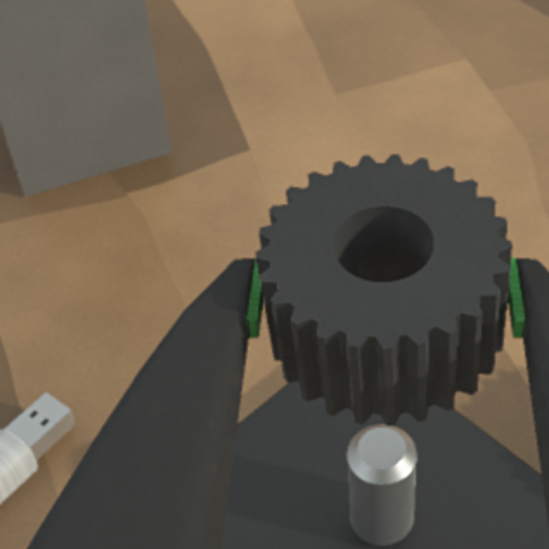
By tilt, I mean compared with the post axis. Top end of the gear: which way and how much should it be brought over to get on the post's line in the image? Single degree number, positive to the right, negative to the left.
2°

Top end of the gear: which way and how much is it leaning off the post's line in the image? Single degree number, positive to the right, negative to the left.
-2°

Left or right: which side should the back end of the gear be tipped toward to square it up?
Right

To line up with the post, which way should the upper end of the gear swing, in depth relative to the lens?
Away from the lens

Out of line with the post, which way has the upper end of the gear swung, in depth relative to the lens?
Toward the lens

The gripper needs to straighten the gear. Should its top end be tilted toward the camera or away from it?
away

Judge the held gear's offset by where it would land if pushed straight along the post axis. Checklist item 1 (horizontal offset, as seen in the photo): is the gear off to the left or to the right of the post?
Right

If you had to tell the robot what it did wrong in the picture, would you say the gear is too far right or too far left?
I'd say it's too far right.

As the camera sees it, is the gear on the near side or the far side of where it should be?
the near side

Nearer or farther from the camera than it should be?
nearer
